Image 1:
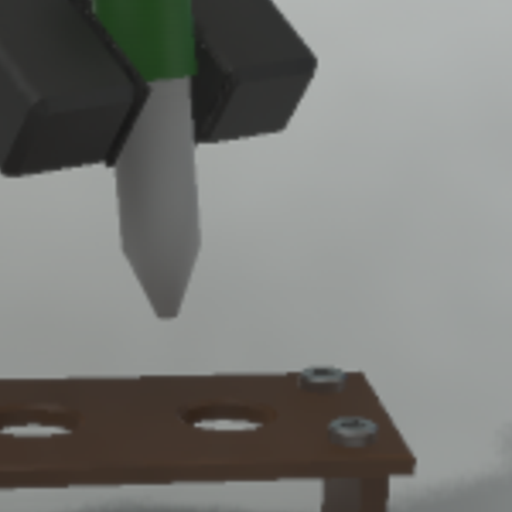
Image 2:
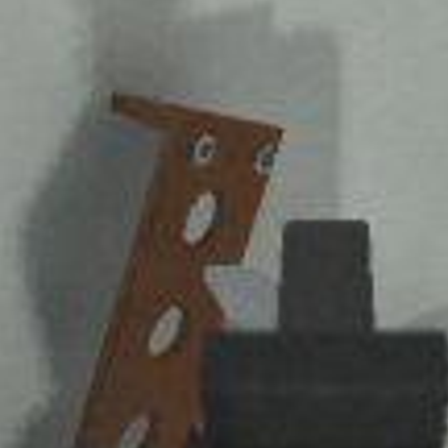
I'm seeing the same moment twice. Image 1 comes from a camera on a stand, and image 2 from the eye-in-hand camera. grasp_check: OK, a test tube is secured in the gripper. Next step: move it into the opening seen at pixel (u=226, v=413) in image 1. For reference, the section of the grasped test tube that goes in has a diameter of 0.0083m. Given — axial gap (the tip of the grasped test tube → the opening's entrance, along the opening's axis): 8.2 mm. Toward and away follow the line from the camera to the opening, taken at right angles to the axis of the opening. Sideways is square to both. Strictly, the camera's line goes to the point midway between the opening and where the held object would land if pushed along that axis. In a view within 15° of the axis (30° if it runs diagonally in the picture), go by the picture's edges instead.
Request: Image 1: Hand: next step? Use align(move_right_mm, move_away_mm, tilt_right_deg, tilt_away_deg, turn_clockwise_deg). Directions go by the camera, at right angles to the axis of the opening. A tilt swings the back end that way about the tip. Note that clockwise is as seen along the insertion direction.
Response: align(6.2, -7.2, 5, -5, 0)

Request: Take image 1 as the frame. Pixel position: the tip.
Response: (167,316)

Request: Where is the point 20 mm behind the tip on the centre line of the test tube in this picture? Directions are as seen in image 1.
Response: (151,125)

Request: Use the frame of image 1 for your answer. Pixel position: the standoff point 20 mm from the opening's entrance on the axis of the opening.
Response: (228,226)

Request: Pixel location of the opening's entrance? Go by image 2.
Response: (206,221)

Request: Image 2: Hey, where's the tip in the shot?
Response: (208,270)

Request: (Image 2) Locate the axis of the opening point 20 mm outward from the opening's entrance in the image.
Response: (310,266)

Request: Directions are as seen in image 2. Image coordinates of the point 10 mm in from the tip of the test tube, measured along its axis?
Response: (256,300)

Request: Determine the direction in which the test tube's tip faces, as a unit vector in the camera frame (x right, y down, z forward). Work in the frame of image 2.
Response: [-0.75, -0.28, 0.60]

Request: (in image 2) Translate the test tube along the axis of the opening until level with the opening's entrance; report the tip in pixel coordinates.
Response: (167,250)

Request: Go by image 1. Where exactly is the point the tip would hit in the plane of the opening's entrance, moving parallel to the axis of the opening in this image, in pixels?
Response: (167,391)
